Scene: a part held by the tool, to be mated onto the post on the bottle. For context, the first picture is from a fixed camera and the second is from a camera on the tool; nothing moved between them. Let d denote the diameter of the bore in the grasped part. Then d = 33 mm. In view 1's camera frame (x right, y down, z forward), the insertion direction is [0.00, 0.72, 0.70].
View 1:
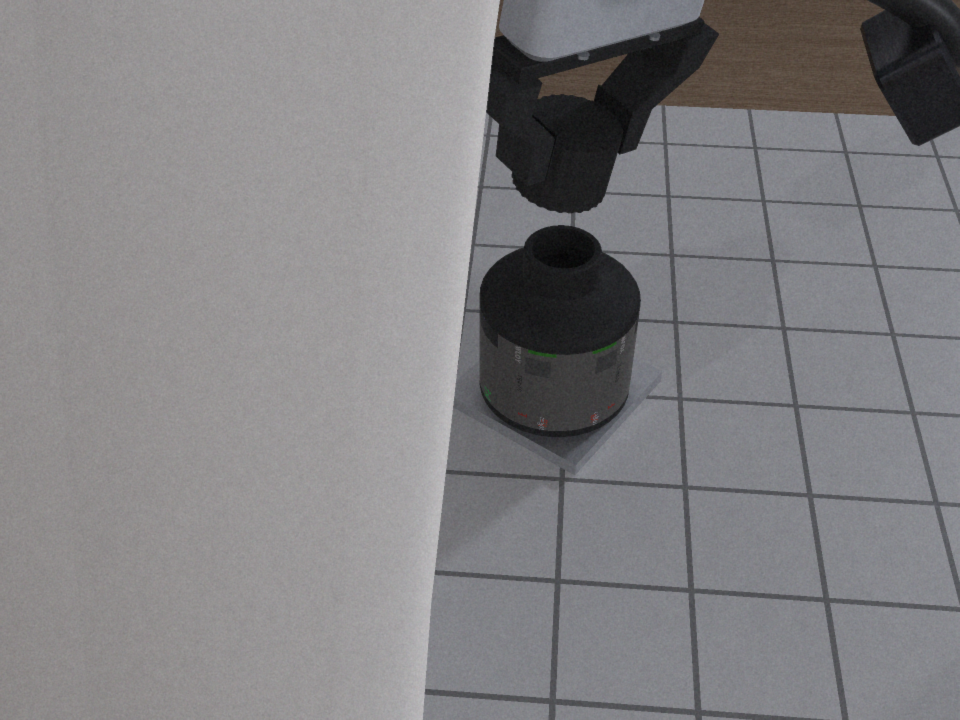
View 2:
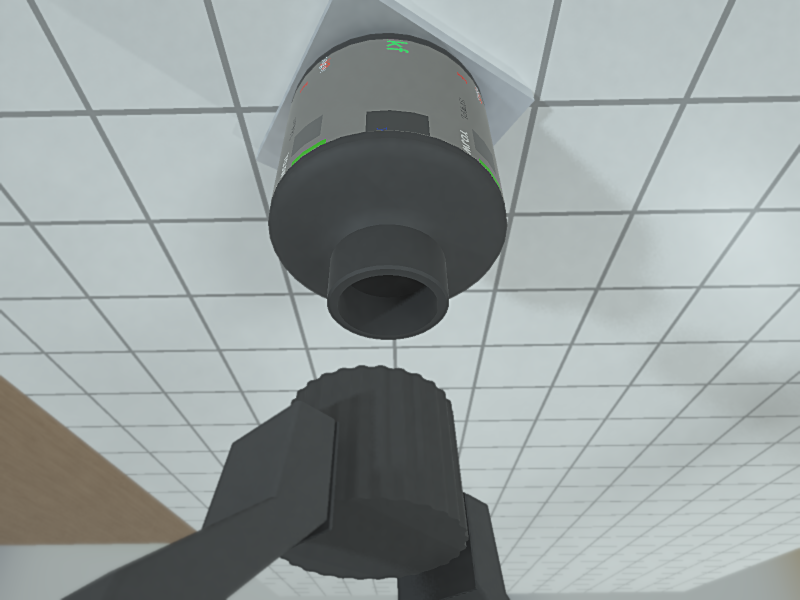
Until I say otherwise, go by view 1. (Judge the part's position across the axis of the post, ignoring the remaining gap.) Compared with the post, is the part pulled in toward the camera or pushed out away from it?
Pushed out
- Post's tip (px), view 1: (562, 248)
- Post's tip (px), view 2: (388, 307)
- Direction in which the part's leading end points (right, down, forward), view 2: [-0.02, -0.68, 0.73]
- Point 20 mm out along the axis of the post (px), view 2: (388, 375)
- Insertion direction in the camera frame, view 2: [-0.01, -0.79, 0.61]
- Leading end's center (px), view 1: (558, 183)
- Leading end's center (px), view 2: (371, 417)
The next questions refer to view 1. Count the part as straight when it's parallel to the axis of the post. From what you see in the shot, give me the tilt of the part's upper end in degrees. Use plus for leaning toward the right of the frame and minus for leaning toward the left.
9°
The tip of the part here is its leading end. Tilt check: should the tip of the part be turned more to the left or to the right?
right
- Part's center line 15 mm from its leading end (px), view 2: (370, 477)
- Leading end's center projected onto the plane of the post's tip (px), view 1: (555, 241)
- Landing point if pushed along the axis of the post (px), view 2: (373, 315)
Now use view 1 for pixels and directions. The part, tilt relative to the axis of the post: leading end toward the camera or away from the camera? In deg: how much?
1° away
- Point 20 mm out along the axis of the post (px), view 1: (565, 208)
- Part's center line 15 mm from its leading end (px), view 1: (566, 152)
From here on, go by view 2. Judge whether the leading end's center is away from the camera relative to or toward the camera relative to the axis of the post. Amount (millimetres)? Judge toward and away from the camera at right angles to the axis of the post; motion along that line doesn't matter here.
4 mm away
